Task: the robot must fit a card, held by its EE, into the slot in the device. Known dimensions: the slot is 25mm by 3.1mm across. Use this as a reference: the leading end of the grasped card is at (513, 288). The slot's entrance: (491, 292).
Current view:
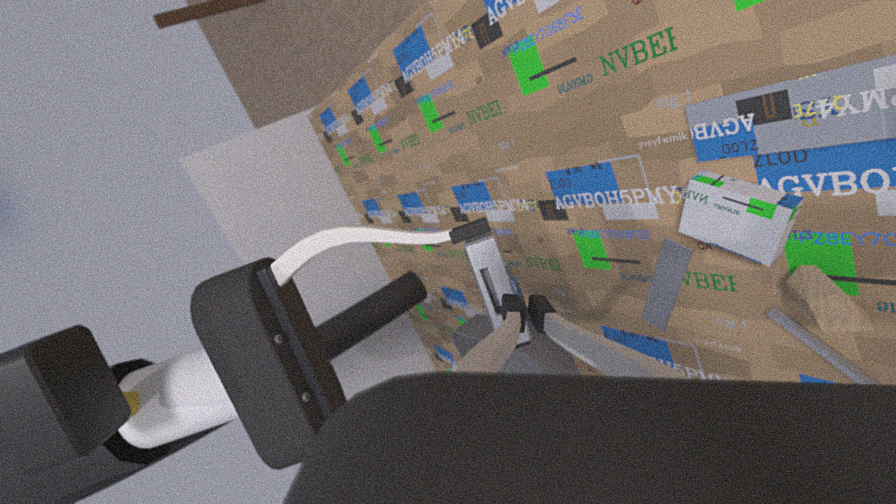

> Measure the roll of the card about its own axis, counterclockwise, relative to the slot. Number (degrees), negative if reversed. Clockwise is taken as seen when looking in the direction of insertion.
-1.2
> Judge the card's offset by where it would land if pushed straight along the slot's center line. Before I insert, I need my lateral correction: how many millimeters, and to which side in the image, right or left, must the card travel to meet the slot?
10.8 mm, left
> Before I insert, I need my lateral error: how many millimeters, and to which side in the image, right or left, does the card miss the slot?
10.8 mm, right
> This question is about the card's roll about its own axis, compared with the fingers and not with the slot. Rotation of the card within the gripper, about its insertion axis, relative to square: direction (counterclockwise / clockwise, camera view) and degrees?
counterclockwise, 21.1°
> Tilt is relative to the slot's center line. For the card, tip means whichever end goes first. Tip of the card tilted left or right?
Left
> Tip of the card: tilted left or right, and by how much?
Left by 5.1°
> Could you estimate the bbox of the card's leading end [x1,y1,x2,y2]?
[503, 265, 522, 311]
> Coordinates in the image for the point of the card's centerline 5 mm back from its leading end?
(514, 291)
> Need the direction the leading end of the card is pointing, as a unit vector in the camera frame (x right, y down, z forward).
[0.00, -0.18, 0.98]
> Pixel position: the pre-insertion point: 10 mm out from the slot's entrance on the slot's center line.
(492, 298)
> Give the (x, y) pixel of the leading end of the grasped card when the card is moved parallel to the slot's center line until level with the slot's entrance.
(513, 287)
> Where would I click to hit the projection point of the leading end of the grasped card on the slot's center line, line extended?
(491, 292)
